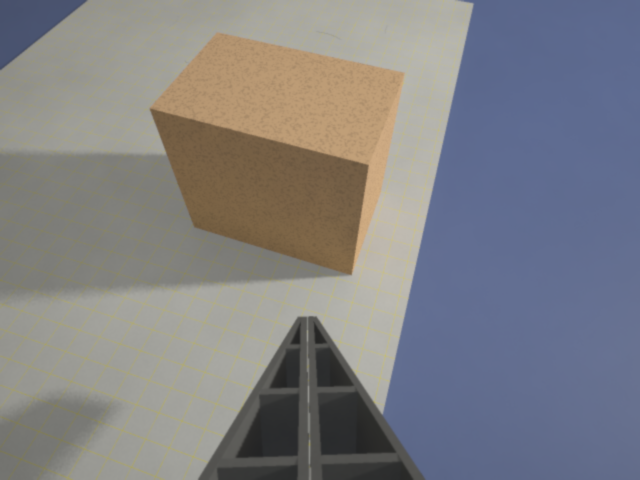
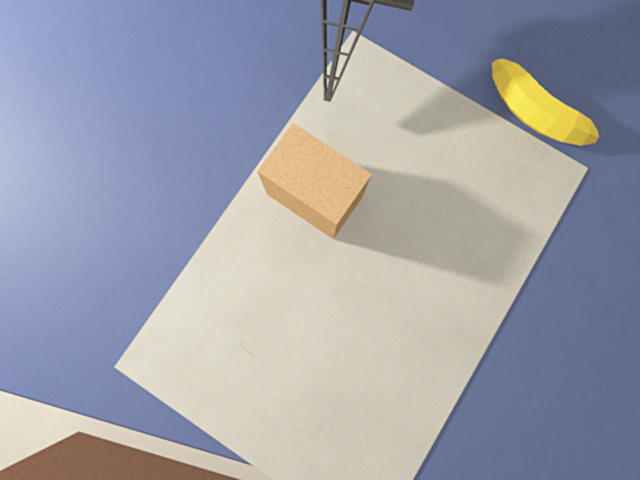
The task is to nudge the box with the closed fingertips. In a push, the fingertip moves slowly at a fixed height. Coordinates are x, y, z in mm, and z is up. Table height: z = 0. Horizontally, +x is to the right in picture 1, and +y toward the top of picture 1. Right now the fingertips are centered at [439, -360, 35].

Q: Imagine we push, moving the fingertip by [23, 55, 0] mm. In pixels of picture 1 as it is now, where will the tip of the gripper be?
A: [374, 186]

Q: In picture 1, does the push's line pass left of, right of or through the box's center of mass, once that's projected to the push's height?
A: Right of it

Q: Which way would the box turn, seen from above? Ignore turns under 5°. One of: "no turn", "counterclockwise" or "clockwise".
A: counterclockwise
